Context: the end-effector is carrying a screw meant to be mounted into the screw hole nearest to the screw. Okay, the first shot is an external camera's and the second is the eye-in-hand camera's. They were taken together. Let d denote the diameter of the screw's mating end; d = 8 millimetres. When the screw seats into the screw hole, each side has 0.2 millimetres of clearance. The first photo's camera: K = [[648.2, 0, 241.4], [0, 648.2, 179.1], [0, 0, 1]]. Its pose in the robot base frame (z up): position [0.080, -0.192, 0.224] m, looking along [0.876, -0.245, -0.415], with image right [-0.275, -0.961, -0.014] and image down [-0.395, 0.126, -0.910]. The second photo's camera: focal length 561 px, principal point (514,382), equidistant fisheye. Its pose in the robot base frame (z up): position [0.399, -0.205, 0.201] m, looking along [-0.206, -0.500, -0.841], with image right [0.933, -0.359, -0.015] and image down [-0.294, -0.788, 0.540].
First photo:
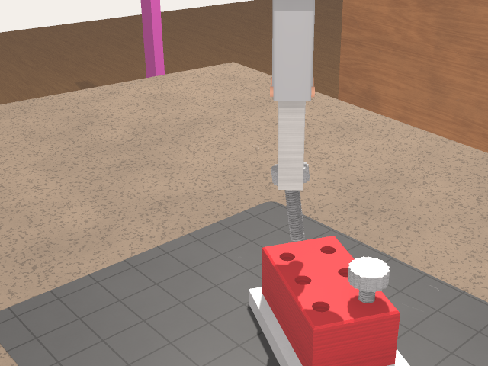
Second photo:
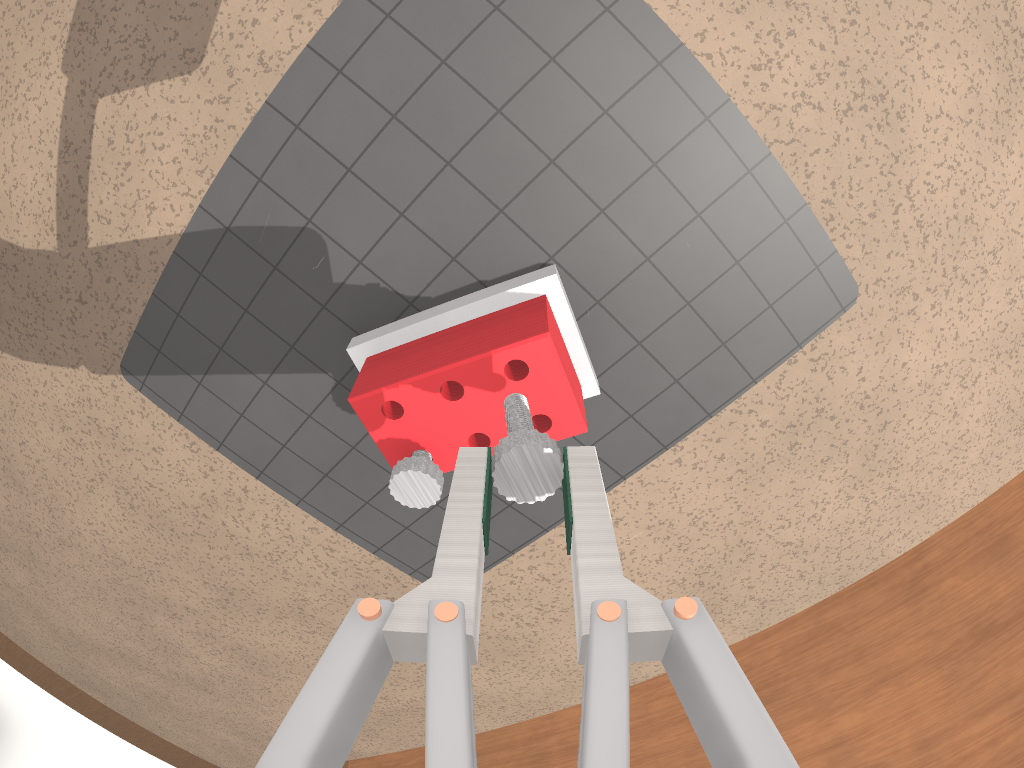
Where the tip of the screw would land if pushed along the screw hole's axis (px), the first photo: (297,257)
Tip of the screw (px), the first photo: (297,238)
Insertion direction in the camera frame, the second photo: [0.02, -0.54, 0.84]
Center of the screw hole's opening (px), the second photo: (516,370)
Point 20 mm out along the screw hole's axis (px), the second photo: (515,404)
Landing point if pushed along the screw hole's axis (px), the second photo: (516,383)
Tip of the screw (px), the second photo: (515,403)
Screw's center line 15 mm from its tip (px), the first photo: (294,212)
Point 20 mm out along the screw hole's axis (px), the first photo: (287,224)
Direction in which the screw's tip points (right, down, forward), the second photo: [-0.08, -0.43, 0.90]
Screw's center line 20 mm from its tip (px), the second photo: (521,435)
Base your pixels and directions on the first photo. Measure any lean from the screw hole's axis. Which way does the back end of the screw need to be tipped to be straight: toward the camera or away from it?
The back end needs to be tipped toward the camera.
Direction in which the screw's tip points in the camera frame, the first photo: [0.13, 0.94, 0.31]
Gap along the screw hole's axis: 11.5 mm
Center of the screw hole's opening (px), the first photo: (287,256)
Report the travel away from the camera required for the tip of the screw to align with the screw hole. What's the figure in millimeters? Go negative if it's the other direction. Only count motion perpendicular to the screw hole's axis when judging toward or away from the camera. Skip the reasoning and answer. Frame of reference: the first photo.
0.1
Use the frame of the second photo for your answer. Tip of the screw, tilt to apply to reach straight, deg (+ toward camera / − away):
7°
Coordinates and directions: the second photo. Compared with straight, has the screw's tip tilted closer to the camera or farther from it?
Farther from the camera.
